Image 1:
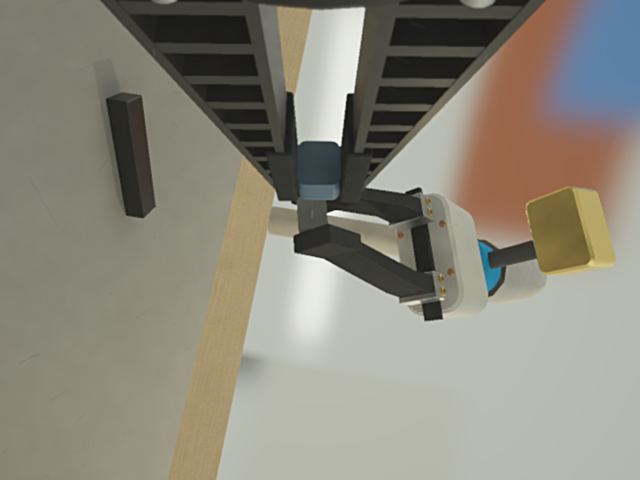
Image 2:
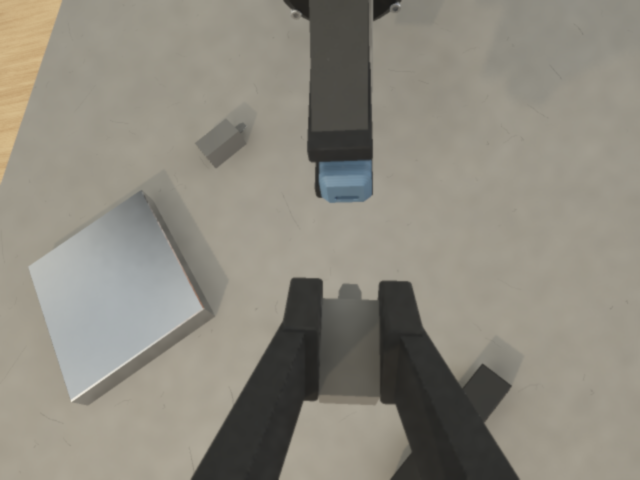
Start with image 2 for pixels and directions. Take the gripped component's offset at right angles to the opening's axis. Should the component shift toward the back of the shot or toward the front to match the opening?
Toward the front
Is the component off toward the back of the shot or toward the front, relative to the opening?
Toward the back
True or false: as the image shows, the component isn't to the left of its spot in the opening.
True
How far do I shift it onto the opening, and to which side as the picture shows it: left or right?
0.9 mm to the left
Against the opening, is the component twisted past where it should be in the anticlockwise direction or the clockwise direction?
clockwise
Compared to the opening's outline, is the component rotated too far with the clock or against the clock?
with
